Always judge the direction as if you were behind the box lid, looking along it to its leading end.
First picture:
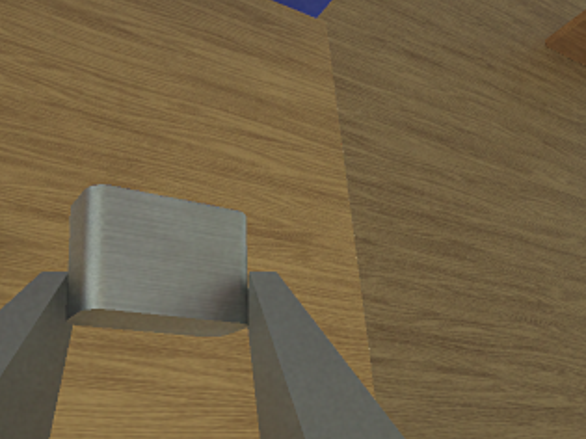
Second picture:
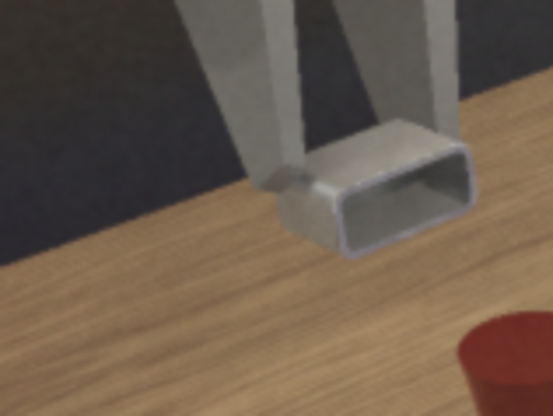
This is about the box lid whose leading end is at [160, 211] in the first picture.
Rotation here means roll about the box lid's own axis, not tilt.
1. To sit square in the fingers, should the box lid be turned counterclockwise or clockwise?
Counterclockwise
